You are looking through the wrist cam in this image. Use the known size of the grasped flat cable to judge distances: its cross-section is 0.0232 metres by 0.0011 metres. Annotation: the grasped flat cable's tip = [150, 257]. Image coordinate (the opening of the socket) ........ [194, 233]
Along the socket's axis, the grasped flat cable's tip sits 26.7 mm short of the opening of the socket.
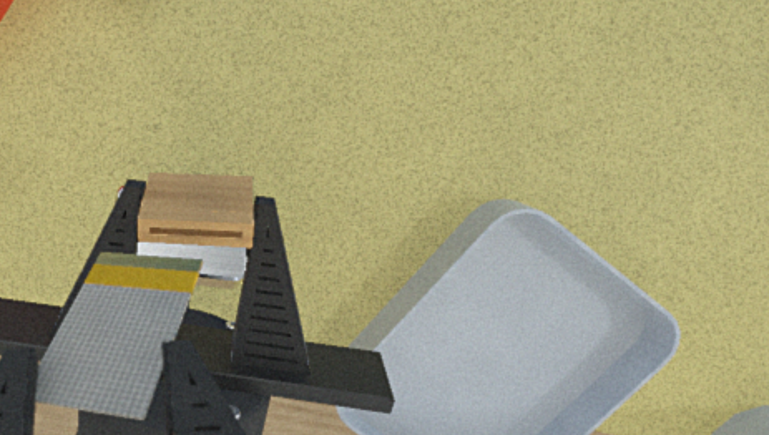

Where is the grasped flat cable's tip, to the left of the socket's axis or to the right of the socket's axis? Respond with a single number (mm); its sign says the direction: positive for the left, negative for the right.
9.3
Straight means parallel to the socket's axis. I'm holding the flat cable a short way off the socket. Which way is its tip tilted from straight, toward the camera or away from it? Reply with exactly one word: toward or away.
toward
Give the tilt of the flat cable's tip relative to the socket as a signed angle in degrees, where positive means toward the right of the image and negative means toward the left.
+10°
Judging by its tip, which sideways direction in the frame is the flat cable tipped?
Right
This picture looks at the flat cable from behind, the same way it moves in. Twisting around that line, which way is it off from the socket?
Counterclockwise.
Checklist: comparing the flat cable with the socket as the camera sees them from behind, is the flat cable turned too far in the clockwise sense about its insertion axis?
No
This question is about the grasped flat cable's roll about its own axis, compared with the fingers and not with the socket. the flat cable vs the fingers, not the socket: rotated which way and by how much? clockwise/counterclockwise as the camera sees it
counterclockwise, 10°
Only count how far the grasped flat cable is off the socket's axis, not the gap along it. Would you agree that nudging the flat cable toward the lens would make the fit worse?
Yes
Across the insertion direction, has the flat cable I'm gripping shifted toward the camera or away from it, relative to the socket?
It has shifted toward the camera.
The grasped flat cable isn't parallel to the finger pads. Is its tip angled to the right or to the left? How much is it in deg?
right, 20°
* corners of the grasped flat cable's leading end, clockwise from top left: [101, 252], [202, 259], [203, 263], [102, 255]
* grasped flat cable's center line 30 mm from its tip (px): [101, 364]
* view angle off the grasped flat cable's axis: 45°
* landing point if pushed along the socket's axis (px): [163, 192]
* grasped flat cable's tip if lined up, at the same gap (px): [186, 301]
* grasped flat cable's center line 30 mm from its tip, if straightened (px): [130, 359]
